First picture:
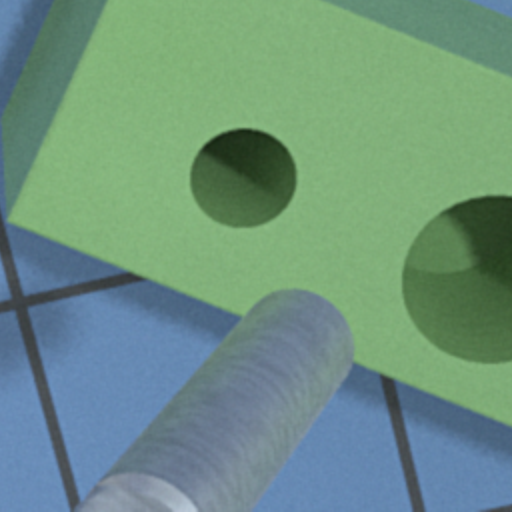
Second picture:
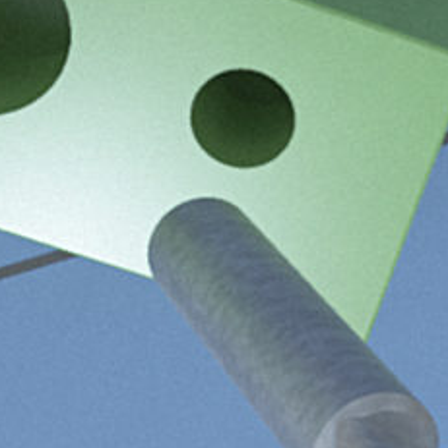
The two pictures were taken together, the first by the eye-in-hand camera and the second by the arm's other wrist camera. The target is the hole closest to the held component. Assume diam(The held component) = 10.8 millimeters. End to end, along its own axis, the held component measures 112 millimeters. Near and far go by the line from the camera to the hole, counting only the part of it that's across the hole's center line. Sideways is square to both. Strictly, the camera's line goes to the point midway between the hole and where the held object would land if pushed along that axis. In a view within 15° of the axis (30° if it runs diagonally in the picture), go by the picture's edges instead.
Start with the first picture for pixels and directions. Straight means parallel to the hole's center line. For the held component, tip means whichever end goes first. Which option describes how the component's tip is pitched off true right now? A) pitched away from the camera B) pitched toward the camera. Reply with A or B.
A
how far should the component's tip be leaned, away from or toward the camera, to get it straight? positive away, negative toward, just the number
-11°
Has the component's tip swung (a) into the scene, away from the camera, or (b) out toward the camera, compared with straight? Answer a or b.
a
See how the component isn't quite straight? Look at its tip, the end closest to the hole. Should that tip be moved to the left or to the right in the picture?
Left
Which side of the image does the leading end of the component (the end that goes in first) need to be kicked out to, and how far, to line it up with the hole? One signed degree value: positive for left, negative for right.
20°
